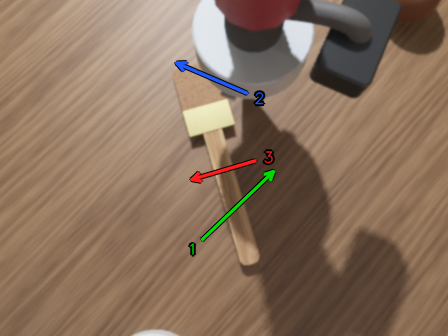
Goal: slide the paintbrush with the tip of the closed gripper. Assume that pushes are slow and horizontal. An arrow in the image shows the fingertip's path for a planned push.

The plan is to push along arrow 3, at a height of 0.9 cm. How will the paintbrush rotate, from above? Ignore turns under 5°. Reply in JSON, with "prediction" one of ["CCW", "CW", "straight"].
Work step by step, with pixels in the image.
The push goes from (255, 160) to (191, 179).
In the image, it goes mostly left.
The center of mass is at (214, 139).
The push's line passes below the center of mass.
Pushing left, below the center of mass, turns it clockwise.
Answer: {"prediction": "CW"}
